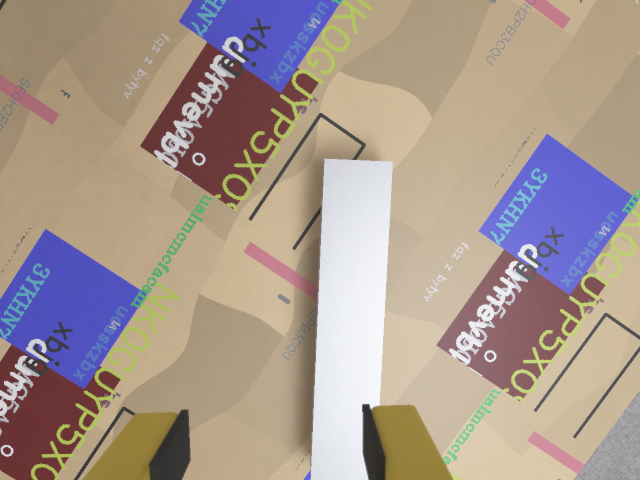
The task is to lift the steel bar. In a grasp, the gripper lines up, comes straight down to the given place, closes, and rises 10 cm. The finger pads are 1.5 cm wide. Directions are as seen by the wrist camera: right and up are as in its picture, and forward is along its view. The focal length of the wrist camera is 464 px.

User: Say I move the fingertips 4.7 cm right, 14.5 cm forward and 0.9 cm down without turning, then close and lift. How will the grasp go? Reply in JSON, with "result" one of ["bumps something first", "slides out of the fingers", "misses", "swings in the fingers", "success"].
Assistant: {"result": "bumps something first"}
